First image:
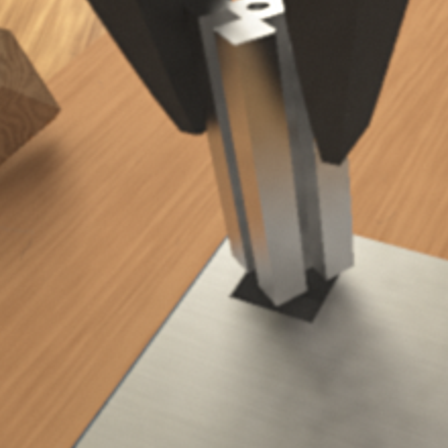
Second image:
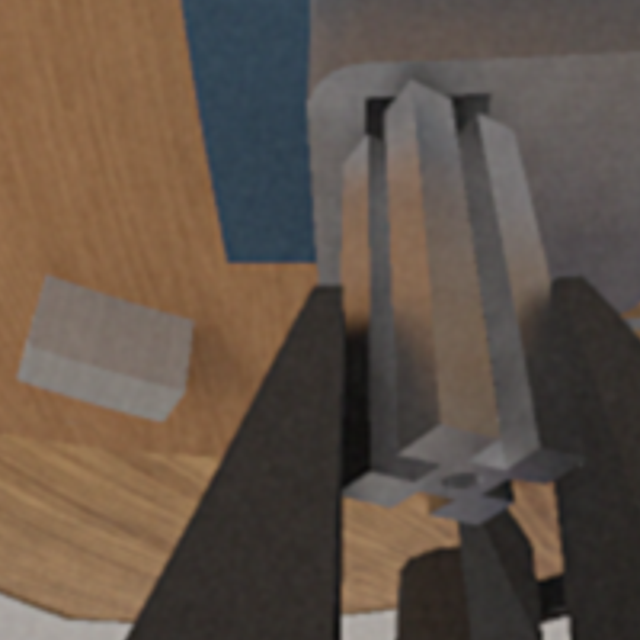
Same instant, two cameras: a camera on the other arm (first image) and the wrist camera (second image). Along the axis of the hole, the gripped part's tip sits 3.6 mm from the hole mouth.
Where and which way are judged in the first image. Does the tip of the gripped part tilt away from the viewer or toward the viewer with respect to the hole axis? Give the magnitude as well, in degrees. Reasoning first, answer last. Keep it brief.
Tip at (292, 260)
50 mm back along its center line: (264, 53)
If it were straight, that would be at (263, 66)
The difference has a component of 13.6 px away from the viewer
At about 3.13 px/mm, that's 13.6 / 3.13 = 4.3 mm
Its tail end leans asin(4.3 / 50) = 5° that way, so its tip points toward the viewer
So: 5 degrees toward
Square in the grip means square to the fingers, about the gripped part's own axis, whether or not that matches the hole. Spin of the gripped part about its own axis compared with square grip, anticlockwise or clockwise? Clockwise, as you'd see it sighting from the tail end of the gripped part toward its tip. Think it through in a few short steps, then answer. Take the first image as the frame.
Across its tip, its midline runs from (253, 279) to (329, 242)
Square in the fingers, that would run from (271, 290) to (311, 233)
So it's rolled about 32° clockwise
So: Clockwise
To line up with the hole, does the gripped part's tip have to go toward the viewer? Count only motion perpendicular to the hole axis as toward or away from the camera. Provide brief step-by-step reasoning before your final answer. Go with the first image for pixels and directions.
The first image: tip at (292, 260), hole at (290, 276)
The second image: tip at (428, 148), hole at (425, 141)
Let g be the gap along the axis, d the offset away from the first image's camera, and s the offset to the right in the first image
s ≈ 1.0 mm
In the first image it looks 3.5 mm out along the axis: 0.66 g + 0.75 d = 3.5
In the second image it looks 1.2 mm out along the axis: 0.7 g - 0.65 d - 0.28 s = 1.2
Solving: g = 3.5 mm, d = 1.5 mm
So: Yes
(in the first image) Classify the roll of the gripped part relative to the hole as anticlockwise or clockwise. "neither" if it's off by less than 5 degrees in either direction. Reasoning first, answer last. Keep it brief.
Across its tip, its midline runs from (253, 279) to (329, 242)
Matched to the hole, that would run from (271, 290) to (311, 233)
So it's rolled about 32° clockwise
So: Clockwise
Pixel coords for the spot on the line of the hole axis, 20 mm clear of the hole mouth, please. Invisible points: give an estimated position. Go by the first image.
(280, 213)
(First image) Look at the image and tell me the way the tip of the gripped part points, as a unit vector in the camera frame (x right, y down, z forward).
[0.05, 0.73, 0.68]
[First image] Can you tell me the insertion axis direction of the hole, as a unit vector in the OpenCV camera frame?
[0.04, 0.67, 0.74]
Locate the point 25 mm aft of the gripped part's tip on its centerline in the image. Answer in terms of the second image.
(440, 263)
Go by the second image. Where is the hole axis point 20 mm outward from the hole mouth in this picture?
(438, 233)
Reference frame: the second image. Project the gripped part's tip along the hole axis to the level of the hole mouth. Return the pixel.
(426, 133)
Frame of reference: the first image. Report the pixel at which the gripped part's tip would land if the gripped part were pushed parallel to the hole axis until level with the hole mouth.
(293, 271)
